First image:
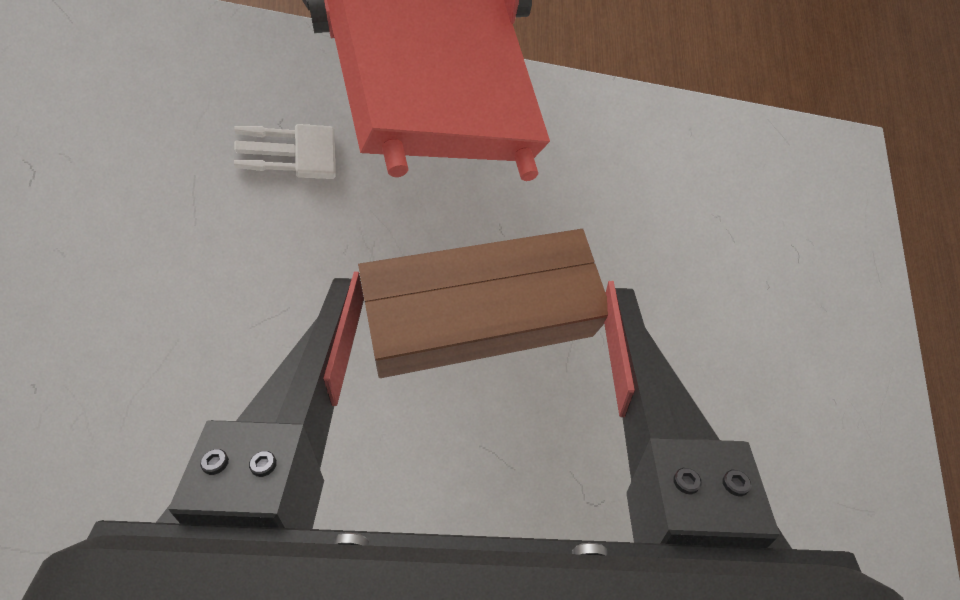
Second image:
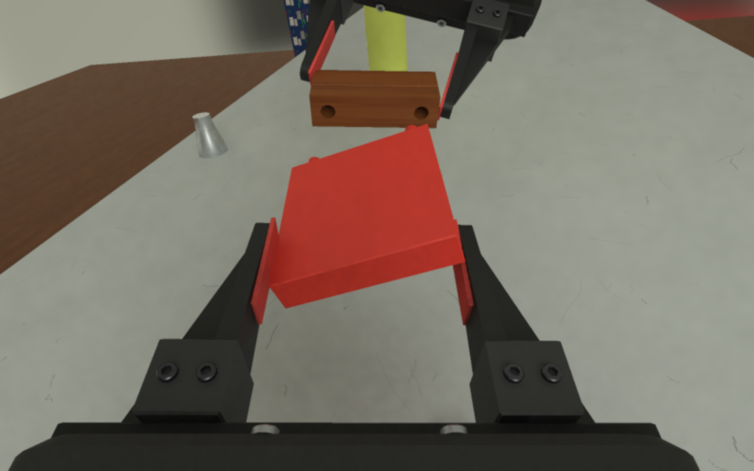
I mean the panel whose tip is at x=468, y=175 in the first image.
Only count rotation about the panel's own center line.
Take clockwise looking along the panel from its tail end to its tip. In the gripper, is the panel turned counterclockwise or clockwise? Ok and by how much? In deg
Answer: 19.8 degrees counterclockwise

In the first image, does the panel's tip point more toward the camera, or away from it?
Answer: toward

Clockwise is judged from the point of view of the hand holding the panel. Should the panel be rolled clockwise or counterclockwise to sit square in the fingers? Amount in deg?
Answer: 19.8 degrees clockwise
